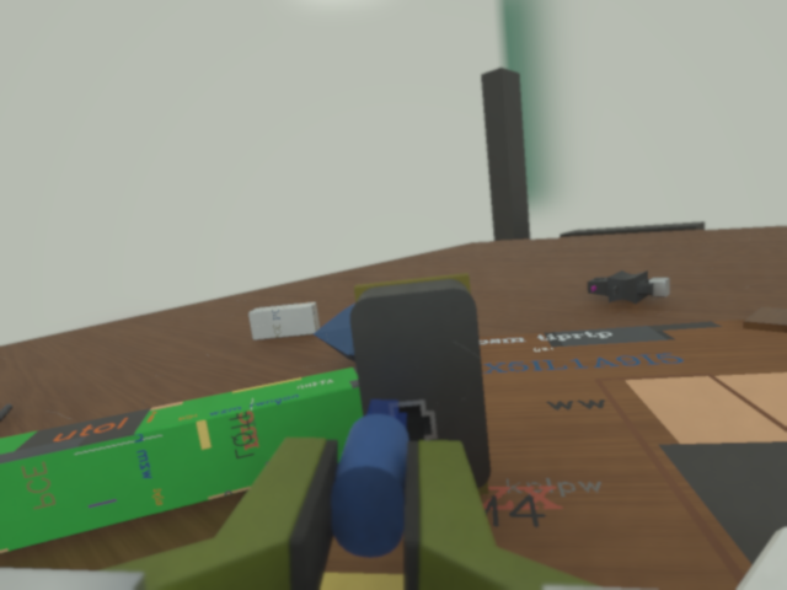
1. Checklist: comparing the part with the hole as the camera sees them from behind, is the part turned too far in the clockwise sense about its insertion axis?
Yes

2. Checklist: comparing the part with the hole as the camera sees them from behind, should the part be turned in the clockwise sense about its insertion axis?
No

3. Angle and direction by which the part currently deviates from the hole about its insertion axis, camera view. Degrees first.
7.0° clockwise

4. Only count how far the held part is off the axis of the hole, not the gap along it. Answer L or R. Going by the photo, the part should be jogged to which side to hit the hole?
R

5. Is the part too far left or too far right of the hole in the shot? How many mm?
Left, 6.7 mm

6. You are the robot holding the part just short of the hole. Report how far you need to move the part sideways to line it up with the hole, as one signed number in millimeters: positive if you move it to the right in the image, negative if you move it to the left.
+6.7 mm

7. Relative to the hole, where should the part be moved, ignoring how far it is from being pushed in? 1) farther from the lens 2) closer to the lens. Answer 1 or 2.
1

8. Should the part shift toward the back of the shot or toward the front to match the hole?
Toward the back

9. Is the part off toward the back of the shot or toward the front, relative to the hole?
Toward the front
